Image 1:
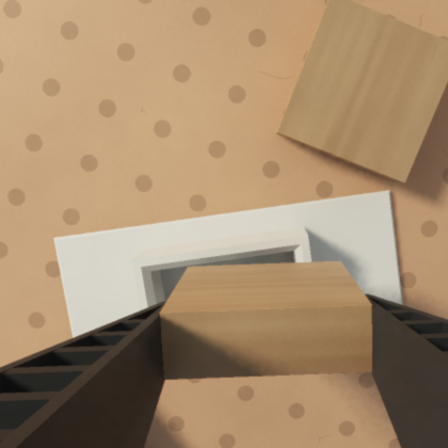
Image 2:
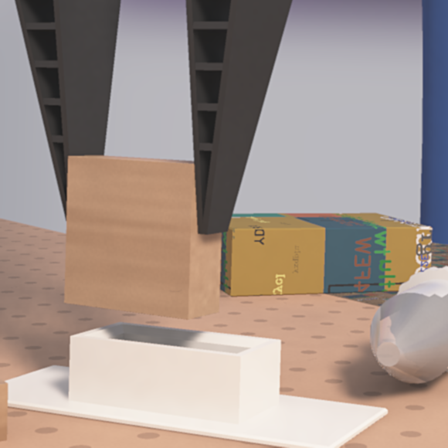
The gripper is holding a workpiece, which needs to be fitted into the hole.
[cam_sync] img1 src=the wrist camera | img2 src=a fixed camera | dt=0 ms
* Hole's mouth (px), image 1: [225, 286]
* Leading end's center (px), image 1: [265, 288]
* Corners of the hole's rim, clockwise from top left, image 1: [149, 272], [295, 251], [301, 300], [157, 321]
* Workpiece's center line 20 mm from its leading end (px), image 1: [266, 311]
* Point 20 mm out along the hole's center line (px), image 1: [220, 308]
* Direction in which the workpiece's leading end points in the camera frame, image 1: [-0.01, -0.12, 0.99]
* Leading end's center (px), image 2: [140, 307]
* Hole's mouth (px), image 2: [176, 338]
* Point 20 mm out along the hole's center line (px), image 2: [178, 262]
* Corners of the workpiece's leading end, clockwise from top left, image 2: [64, 302], [98, 296], [219, 312], [188, 319]
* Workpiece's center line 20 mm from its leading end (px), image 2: [143, 232]
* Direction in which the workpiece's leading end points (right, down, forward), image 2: [-0.04, 1.00, 0.03]
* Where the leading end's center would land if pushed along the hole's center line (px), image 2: [140, 333]
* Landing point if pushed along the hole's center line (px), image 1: [265, 281]
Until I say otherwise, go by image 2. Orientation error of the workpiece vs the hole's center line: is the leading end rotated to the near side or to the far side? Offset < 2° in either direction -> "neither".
neither
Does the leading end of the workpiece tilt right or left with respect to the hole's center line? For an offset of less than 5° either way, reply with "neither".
neither
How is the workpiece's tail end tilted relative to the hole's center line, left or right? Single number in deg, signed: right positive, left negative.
0
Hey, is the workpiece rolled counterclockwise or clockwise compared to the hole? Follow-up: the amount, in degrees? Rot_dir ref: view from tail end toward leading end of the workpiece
Clockwise, 6°
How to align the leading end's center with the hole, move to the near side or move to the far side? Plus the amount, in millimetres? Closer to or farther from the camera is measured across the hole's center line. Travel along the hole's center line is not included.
Near side, 6.0 mm
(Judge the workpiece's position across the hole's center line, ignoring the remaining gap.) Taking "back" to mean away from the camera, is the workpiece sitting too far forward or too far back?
too far back
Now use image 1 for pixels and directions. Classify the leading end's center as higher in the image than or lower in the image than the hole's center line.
Higher
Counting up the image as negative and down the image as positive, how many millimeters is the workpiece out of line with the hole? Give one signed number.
-1.4 mm
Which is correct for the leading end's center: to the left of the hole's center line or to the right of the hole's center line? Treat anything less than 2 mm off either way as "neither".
Right
